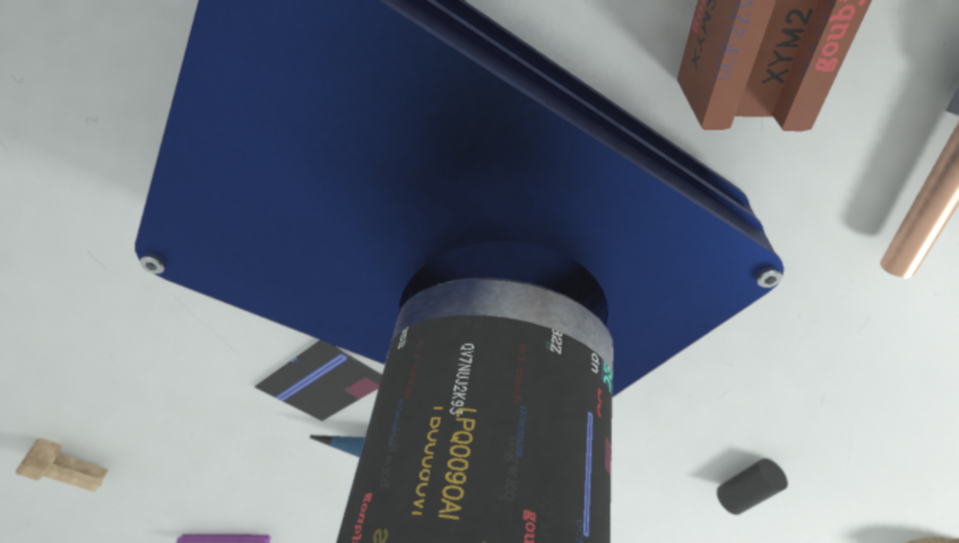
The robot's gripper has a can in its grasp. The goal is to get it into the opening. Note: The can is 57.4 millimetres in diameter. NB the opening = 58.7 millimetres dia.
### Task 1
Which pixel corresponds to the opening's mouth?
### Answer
(502, 320)
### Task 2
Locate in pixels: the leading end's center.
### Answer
(503, 335)
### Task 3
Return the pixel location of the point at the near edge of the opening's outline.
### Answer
(502, 241)
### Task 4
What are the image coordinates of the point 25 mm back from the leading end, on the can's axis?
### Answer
(490, 424)
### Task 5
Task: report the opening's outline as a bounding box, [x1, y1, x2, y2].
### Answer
[399, 241, 607, 381]
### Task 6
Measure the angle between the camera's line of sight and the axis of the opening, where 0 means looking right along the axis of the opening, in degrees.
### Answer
49
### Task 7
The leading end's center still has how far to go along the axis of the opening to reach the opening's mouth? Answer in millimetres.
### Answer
7.1 mm
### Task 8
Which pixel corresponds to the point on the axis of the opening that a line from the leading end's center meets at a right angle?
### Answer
(502, 340)
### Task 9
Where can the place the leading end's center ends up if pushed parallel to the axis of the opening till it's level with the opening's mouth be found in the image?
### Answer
(503, 315)
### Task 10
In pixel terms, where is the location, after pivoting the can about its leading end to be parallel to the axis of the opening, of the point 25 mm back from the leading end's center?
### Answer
(503, 416)
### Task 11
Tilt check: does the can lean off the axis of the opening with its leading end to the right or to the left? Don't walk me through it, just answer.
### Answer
Right
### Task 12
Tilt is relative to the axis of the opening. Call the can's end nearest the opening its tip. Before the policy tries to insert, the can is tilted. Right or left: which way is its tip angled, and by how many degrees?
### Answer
Right, 7 degrees
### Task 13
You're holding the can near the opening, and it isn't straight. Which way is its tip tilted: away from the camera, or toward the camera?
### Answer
toward
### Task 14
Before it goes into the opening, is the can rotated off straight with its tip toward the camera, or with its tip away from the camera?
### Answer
It's rotated with its tip toward the camera.
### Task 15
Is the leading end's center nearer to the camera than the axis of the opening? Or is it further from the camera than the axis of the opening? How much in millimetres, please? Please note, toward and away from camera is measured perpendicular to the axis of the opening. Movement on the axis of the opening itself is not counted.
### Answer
2.0 mm nearer
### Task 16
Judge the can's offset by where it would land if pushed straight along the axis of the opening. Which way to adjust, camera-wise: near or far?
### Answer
Far.
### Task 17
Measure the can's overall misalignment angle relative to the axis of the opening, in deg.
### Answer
13
